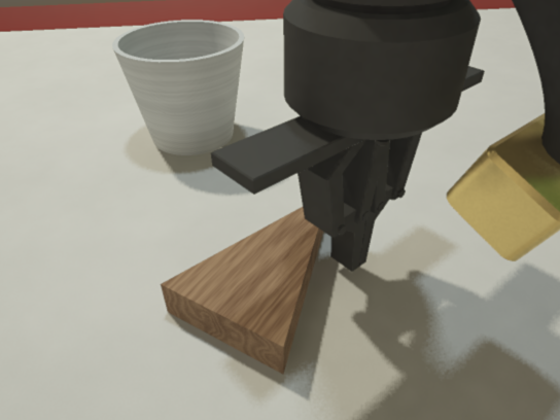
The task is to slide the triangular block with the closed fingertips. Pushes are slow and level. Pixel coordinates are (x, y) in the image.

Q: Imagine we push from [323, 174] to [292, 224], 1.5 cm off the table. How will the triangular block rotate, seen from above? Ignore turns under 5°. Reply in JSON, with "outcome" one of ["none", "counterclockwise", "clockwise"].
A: {"outcome": "clockwise"}
